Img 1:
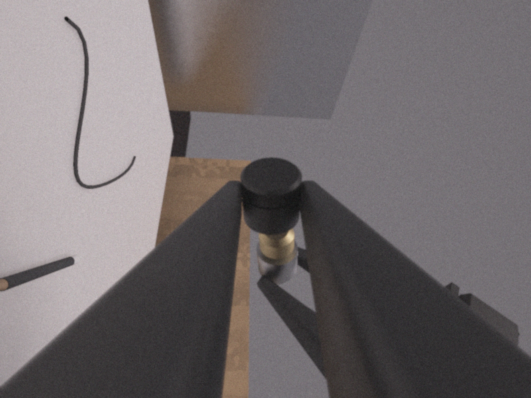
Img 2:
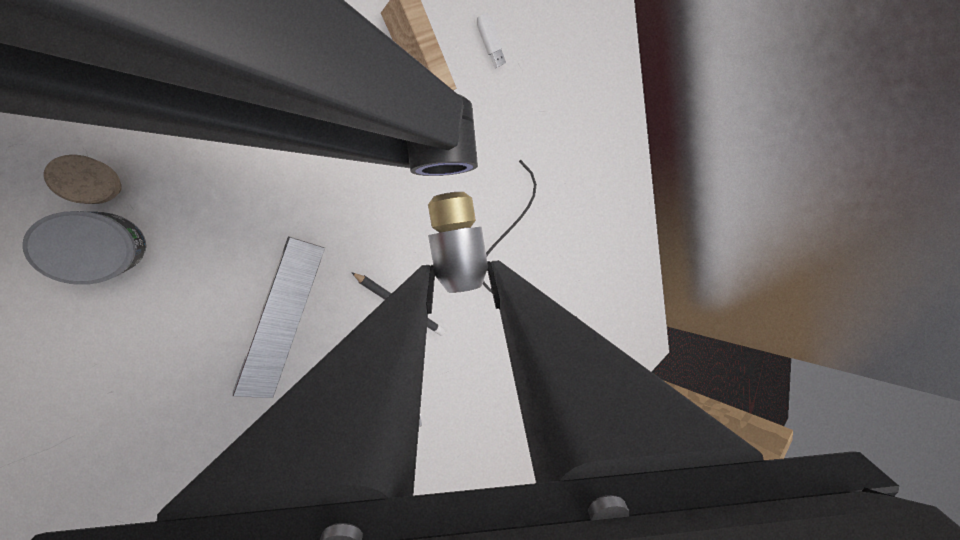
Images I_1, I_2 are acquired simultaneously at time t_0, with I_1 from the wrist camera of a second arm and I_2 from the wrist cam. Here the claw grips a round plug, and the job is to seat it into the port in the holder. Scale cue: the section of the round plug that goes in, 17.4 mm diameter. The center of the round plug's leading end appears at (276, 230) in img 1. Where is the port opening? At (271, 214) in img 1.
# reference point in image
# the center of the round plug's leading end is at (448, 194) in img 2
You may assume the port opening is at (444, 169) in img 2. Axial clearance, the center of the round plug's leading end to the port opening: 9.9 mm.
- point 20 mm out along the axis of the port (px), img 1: (271, 243)
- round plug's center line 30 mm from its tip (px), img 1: (277, 266)
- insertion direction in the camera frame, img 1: [-0.01, -0.76, -0.65]
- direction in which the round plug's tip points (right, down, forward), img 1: [-0.05, -0.72, -0.69]
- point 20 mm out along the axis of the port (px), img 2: (449, 221)
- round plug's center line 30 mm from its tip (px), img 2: (461, 271)
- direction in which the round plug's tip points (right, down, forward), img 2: [-0.16, -0.98, -0.10]
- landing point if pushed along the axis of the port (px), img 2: (446, 168)
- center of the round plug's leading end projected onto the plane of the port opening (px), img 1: (276, 215)

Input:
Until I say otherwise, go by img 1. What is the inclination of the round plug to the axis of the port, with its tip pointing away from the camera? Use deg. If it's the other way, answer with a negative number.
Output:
-3

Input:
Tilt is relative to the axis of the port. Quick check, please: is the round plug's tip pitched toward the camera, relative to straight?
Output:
Yes

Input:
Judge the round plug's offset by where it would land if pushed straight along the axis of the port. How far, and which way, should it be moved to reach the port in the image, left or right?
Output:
2.4 mm left

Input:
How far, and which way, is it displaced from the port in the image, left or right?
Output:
2.4 mm right

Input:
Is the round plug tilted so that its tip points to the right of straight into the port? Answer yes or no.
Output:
no

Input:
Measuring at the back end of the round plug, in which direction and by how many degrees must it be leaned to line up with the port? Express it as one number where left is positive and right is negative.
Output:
+2°
